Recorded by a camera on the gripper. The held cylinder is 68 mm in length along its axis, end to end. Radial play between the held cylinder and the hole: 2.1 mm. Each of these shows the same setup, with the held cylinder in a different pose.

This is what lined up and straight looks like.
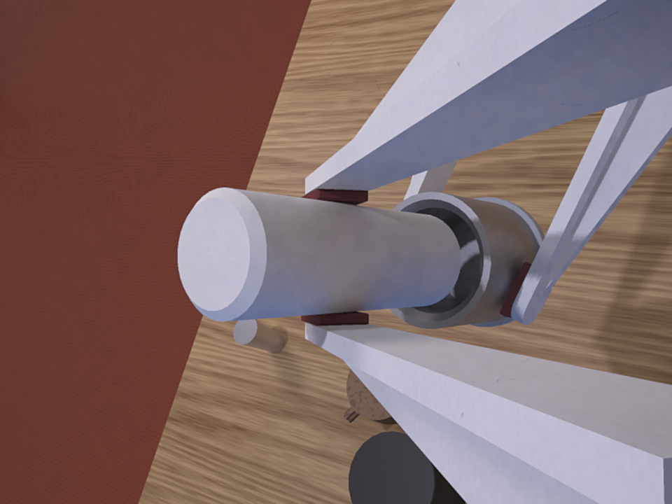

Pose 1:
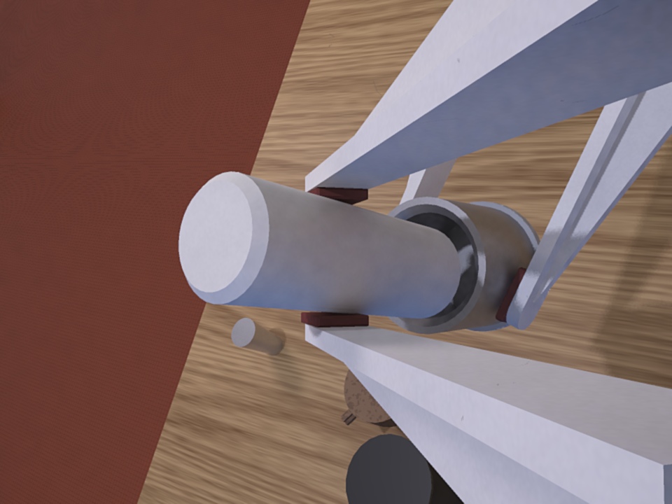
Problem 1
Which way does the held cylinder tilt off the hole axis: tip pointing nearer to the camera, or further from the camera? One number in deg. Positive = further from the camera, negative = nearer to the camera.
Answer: 0

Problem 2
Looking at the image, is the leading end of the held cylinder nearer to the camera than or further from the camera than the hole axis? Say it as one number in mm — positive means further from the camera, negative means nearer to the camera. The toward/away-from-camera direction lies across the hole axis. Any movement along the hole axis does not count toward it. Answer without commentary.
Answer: -0.9

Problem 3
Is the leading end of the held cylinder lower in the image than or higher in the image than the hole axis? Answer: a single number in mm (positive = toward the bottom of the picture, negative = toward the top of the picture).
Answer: 2.0
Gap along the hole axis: 1.1 mm

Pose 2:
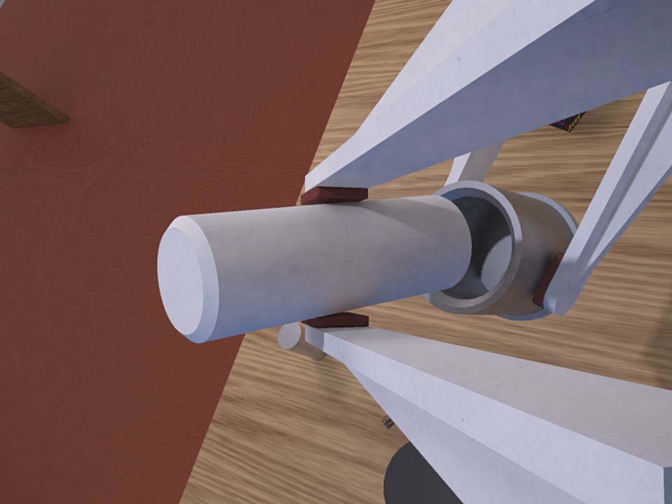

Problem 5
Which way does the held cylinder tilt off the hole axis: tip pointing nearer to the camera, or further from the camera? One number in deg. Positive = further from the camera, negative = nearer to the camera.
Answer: -6

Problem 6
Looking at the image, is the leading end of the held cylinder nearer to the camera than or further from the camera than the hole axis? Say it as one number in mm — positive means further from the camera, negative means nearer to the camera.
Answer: -2.3

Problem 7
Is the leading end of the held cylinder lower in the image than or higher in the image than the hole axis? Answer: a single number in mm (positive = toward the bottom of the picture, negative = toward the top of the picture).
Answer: -0.4
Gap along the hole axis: 12.6 mm

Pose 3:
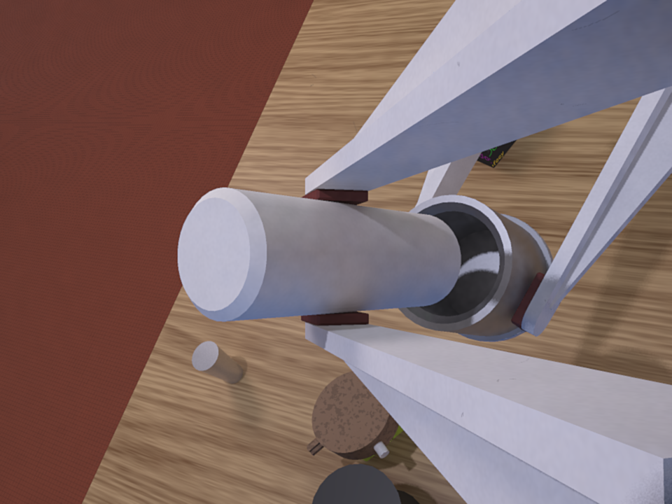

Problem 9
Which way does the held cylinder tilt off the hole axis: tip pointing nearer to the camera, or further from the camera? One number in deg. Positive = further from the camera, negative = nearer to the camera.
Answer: -4

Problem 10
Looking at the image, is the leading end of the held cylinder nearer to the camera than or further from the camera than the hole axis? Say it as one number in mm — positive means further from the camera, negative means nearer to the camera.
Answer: 3.8

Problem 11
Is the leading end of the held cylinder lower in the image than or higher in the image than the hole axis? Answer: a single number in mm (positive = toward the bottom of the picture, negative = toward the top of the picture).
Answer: 1.2
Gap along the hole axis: 3.7 mm

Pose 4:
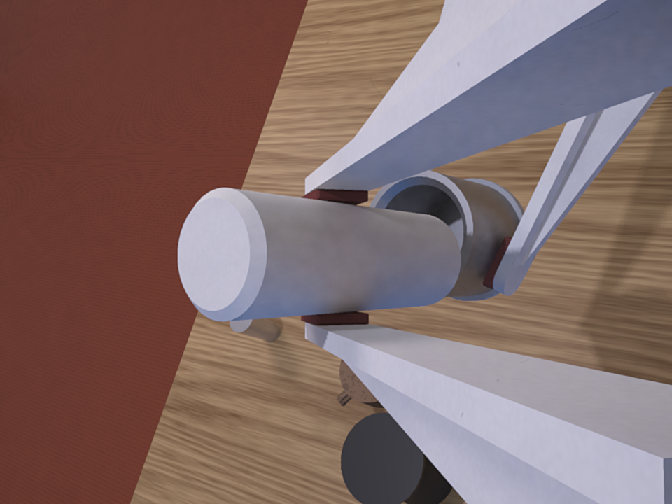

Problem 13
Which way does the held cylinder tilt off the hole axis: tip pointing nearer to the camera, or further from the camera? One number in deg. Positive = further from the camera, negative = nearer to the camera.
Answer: 0

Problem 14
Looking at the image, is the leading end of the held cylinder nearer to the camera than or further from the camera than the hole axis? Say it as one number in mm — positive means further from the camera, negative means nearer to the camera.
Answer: -8.4

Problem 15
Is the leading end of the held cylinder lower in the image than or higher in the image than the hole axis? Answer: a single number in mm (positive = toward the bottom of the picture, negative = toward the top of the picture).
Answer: 6.7
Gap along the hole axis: 7.9 mm

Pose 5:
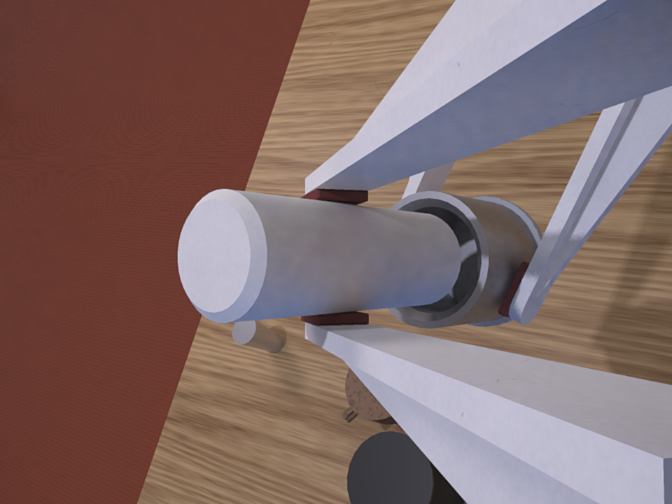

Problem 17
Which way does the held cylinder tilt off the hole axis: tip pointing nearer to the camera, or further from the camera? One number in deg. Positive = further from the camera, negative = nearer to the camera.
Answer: 0

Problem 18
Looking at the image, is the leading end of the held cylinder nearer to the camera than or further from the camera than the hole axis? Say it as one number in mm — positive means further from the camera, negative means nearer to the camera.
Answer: -0.2

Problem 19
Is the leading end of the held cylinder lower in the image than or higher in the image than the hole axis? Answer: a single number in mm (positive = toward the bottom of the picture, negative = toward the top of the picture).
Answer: -0.1
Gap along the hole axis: 0.9 mm

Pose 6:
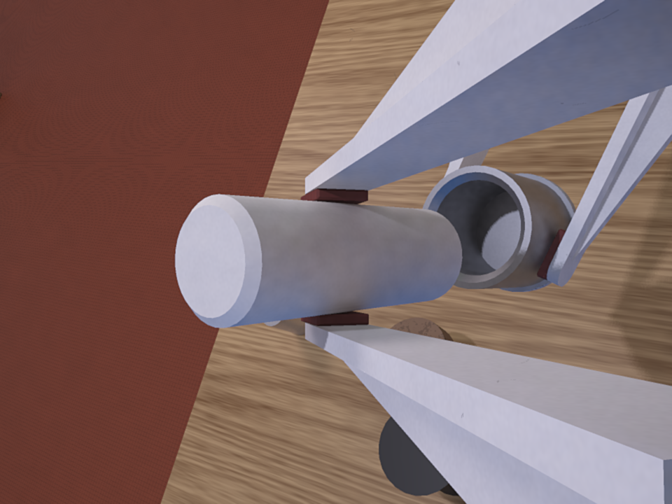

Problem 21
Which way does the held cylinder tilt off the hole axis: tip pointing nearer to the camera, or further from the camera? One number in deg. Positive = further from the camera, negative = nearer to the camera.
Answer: -1

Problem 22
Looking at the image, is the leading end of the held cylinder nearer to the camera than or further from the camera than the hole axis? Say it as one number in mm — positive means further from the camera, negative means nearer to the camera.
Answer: -0.7

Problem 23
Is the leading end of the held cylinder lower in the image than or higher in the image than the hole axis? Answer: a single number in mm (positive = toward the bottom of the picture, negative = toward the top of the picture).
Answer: 8.3
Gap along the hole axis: 24.4 mm

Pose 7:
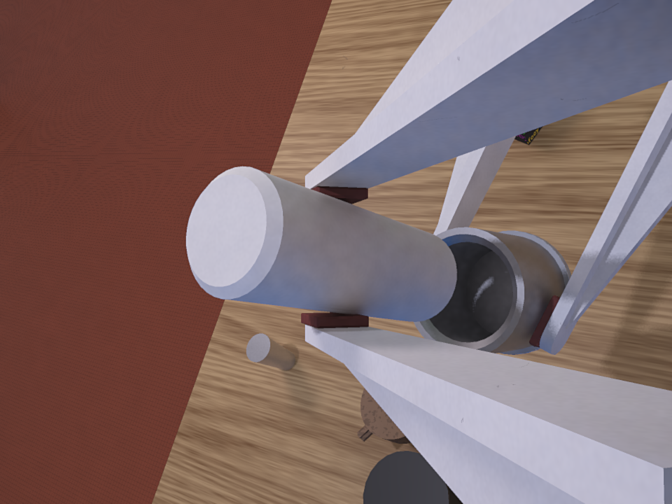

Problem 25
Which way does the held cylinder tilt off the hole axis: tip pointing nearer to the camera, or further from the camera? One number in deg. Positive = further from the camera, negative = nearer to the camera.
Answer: 3

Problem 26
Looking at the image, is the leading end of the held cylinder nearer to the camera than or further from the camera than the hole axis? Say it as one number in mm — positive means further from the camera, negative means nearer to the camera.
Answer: 4.2

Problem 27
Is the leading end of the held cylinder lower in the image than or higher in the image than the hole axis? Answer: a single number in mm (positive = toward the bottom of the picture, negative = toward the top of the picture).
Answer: -3.6
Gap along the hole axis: 15.2 mm
